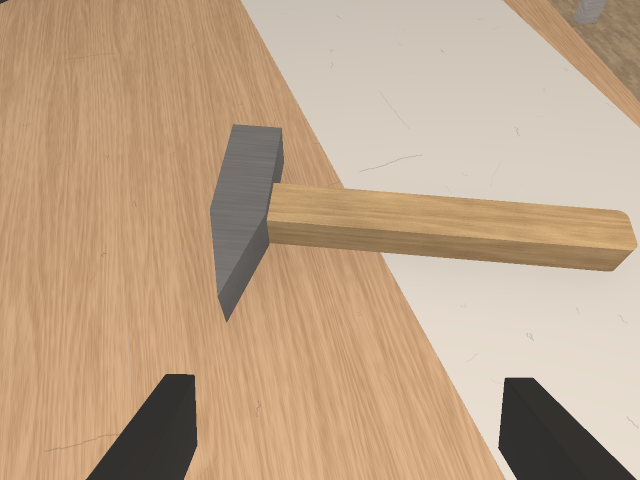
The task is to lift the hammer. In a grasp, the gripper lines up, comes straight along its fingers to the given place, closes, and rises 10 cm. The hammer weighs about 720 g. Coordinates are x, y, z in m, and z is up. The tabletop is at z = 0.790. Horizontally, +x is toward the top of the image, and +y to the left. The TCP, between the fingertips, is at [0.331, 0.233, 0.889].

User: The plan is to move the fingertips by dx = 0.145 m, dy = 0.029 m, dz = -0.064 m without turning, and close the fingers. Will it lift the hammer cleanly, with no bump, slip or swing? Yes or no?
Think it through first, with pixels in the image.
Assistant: Open fingertips: [202, 174] and [358, 176]
Their height above the table: 0.035 m
Way in: clear.
The fingers overlap it by 0.004 m from their tips.
Width at the pads: 0.029 m
Once gripped, the pads press on it head-on.
Weight: about 720 g
Center of mass: [266, 204]
The pads can hold that.
Answer: Yes
